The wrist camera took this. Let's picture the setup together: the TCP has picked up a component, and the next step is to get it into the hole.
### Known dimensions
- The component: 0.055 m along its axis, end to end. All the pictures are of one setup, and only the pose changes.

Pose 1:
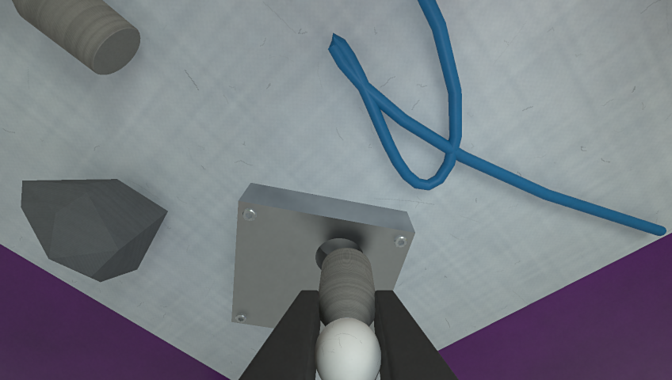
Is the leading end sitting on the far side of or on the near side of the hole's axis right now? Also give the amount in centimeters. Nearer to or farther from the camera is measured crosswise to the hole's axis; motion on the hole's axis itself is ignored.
Near side, 0.11 cm

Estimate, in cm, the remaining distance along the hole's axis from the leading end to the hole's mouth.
0.90 cm

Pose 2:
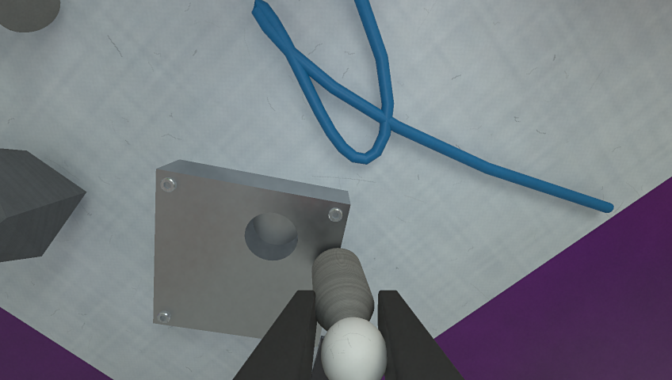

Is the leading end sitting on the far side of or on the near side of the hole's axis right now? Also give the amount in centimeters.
Far side, 1.03 cm

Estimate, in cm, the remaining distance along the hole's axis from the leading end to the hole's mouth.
0.16 cm

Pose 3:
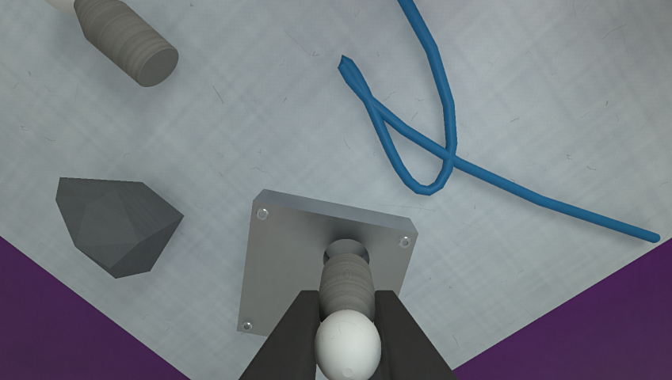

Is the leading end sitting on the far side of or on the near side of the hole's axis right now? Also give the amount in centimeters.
0.00 cm

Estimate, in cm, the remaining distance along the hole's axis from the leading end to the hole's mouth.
1.35 cm

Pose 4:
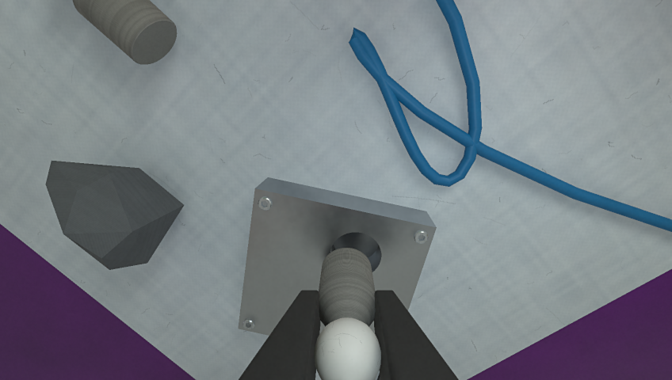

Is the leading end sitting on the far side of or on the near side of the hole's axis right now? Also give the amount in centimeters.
Far side, 0.53 cm

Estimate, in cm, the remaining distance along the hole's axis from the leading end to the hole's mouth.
0.33 cm

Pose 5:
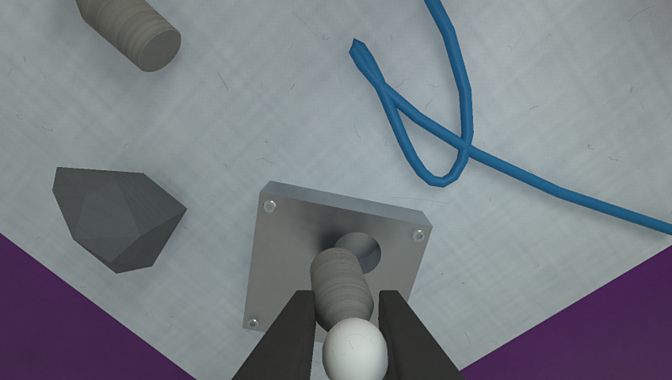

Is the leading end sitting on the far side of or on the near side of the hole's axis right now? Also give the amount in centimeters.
Far side, 0.20 cm

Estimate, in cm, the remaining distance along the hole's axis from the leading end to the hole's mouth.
0.93 cm

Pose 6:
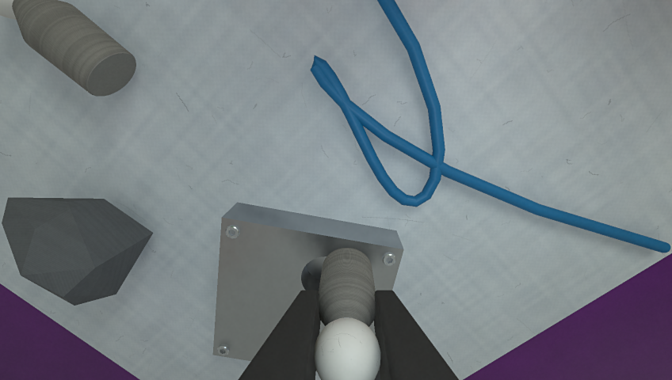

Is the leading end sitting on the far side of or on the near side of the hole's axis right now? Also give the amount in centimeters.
Near side, 0.58 cm

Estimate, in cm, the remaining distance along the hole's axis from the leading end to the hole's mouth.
0.02 cm
